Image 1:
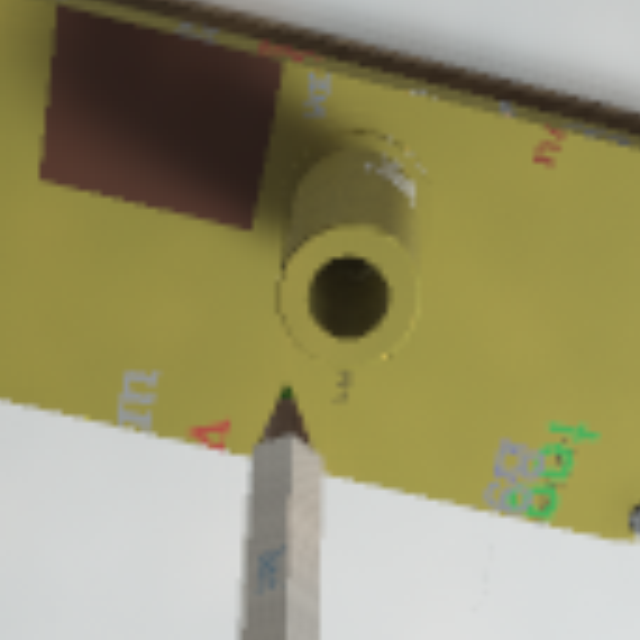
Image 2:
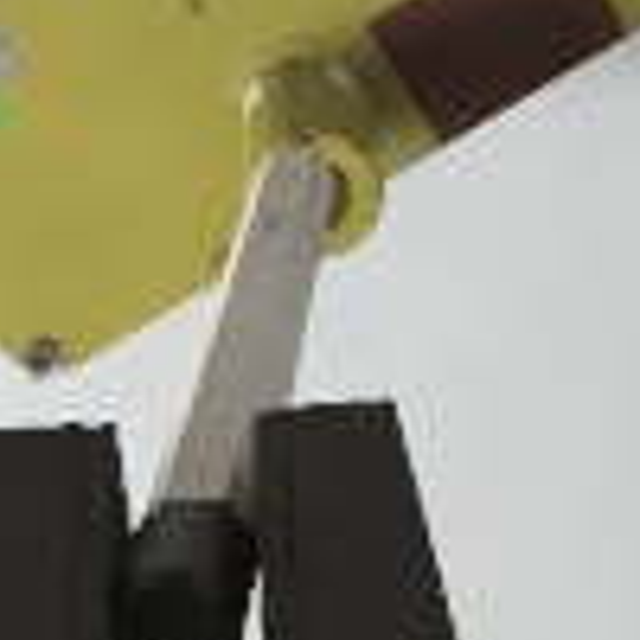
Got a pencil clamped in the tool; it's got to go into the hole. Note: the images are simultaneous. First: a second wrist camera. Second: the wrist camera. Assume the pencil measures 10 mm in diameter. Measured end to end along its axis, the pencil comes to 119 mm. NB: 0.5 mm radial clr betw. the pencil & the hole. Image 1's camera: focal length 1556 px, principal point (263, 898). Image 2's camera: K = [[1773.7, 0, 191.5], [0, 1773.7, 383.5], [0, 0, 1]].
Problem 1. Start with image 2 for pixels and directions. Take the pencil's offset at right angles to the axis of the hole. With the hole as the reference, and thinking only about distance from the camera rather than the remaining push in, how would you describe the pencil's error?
Closer to the camera than the target

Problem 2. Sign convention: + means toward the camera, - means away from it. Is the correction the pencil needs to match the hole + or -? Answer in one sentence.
The correction is -.

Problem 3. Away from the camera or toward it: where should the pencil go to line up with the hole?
Away from it

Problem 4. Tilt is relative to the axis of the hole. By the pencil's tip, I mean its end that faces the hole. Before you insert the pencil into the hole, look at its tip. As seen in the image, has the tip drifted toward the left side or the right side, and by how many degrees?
The right side, 7 degrees

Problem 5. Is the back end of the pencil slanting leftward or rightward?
It slants leftward.

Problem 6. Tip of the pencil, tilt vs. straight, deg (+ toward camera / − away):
-5°

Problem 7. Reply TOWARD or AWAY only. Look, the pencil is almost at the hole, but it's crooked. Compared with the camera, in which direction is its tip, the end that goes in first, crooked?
AWAY

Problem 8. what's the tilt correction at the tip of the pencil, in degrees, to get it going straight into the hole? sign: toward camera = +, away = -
+5°
